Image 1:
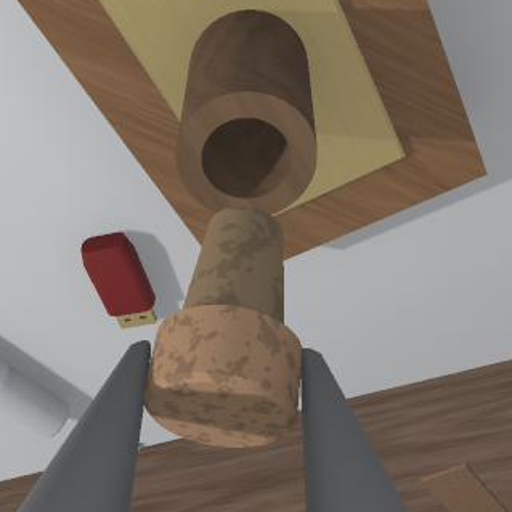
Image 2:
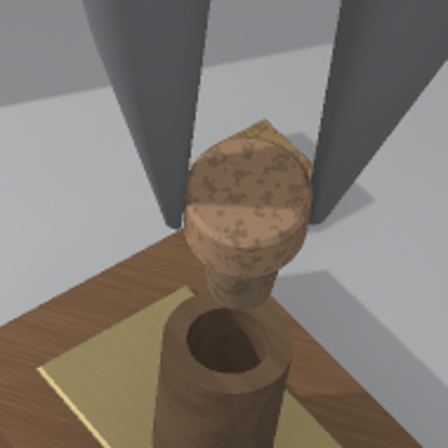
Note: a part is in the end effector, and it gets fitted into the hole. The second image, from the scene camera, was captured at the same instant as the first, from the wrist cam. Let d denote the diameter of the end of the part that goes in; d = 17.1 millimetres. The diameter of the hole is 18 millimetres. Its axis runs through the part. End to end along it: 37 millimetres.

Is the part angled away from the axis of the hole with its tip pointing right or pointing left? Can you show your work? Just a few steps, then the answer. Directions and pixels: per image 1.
Tip at (245, 233)
30 mm back along its center line: (224, 376)
If it were straight, that would be at (242, 353)
The difference has a component of 17.7 px left
At about 6.46 px/mm, that's 17.7 / 6.46 = 2.7 mm
Its rear end leans asin(2.7 / 30) = 5° that way, so its tip points right
=> Right

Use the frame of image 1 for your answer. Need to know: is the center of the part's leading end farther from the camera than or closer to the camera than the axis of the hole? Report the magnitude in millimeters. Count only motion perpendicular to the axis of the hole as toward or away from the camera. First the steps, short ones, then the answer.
Image 1: tip at (245, 233), hole at (246, 160)
Image 2: tip at (240, 280), hole at (227, 340)
Let g be the gap along the axis, d the offset away from image 1's camera, and s the offset to the right in image 1
s ≈ 0.2 mm
In image 1 it looks 12.6 mm out along the axis: 0.51 g + 0.86 d = 12.6
In image 2 it looks 12.5 mm out along the axis: 0.62 g - 0.76 d + 0.21 s = 12.5
Solving: g = 22.0 mm, d = 1.6 mm
=> 1.6 mm farther

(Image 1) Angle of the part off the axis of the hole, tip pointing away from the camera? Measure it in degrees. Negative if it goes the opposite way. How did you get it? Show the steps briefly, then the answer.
If it were straight, the part would be seen about 37° from end-on
It's seen about 49° from end-on
Its rear end leans 49 - 37 = 12° farther from the camera, so its tip points closer to the camera
=> -12

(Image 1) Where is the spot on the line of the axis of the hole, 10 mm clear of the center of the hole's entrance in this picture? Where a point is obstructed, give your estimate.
(245, 188)

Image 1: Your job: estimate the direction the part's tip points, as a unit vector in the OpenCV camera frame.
[0.14, -0.86, 0.49]

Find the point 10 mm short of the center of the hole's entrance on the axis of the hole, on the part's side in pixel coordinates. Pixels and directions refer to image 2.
(232, 311)

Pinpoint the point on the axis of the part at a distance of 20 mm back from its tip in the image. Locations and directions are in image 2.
(244, 233)

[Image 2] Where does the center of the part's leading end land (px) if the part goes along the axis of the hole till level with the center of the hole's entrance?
(230, 345)

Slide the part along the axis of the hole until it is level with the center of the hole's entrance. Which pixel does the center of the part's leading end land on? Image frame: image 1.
(247, 166)

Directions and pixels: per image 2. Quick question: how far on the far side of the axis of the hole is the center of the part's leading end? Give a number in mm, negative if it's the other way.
-1.3
